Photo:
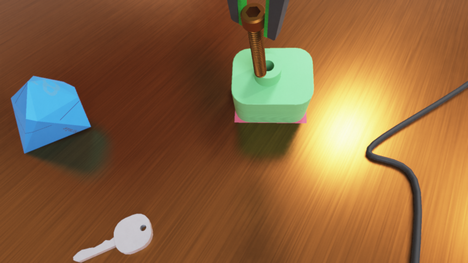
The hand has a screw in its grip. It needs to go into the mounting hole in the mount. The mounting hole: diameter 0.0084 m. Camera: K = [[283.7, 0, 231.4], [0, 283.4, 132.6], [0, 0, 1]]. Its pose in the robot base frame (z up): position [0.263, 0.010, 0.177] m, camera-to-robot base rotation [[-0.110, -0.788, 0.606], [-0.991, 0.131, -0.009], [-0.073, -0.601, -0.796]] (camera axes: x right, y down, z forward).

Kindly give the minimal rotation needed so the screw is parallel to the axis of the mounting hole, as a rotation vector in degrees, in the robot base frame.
[3, -3, 1]

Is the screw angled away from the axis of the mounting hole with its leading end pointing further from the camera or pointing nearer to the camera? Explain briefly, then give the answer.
If it were straight, the screw would be seen about 30° from end-on
It's seen about 32° from end-on
Its back end leans 32 - 30 = 2° further from the camera, so its leading end points nearer to the camera
Final answer: nearer

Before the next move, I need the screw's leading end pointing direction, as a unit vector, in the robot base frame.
[0.27, -0.12, -0.95]

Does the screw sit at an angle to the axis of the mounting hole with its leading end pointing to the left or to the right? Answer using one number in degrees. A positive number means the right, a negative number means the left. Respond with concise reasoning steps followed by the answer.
Leading end at [260, 72]
50 mm back along its center line: [253, 16]
If it were straight, that would be at [260, 19]
The difference has a component of 7.2 px to the left
At about 2.09 px/mm, that's 7.2 / 2.09 = 3.4 mm
Its back end leans asin(3.4 / 50) = 4° that way, so its leading end points to the right
Final answer: 4

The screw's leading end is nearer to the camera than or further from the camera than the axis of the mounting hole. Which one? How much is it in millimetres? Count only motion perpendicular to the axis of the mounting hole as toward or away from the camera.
7.4 mm nearer

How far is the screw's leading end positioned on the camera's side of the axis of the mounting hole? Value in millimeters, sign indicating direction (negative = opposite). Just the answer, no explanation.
7.4

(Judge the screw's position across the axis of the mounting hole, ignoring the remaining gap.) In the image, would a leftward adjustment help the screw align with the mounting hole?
No

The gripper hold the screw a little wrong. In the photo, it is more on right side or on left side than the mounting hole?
Left side

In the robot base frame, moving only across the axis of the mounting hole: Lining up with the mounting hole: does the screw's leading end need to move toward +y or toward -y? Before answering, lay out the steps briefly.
Move to the right ≈ 4.6 mm, along [-0.20, -0.98, 0.00]
Move further from the camera ≈ 7.4 mm, along [0.93, -0.19, 0.32]
y: 4.6 × -0.98 + 7.4 × -0.19 = -5.9 mm
Final answer: -y

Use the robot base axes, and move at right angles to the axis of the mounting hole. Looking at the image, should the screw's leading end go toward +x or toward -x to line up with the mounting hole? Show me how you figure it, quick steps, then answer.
Move to the right ≈ 4.6 mm, along [-0.20, -0.98, 0.00]
Move further from the camera ≈ 7.4 mm, along [0.93, -0.19, 0.32]
x: 4.6 × -0.2 + 7.4 × 0.93 = 6.0 mm
Final answer: +x
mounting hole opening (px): [267, 65]
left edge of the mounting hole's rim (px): [261, 65]
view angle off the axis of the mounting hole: 31°
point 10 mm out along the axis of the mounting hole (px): [268, 57]
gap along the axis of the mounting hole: 3.6 mm
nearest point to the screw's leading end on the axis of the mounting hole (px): [267, 62]
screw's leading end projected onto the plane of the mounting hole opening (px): [260, 75]
